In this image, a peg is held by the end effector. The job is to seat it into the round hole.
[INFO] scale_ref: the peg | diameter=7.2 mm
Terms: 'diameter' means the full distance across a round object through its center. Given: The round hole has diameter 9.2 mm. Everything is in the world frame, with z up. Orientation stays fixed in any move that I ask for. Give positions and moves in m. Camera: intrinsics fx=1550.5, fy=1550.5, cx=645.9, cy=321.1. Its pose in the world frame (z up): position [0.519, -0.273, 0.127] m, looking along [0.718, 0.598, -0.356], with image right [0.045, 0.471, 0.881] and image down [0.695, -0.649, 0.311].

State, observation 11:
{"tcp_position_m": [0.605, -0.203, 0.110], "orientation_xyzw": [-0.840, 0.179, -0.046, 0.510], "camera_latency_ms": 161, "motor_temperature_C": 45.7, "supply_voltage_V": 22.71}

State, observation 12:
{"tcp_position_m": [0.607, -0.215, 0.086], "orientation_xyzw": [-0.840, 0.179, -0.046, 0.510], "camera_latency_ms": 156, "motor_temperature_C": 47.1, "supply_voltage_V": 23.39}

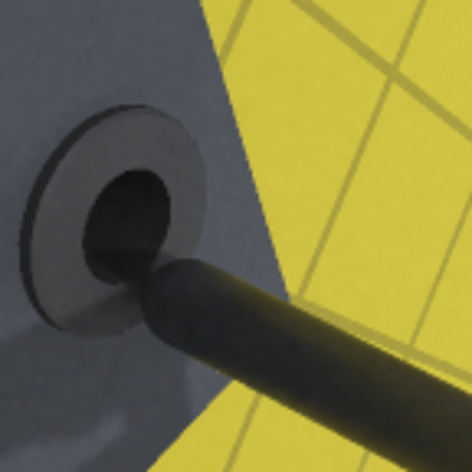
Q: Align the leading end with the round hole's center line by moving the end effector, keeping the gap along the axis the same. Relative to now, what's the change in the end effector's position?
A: [-0.006, 0.000, 0.000]

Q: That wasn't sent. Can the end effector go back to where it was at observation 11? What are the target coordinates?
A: [0.605, -0.203, 0.110]
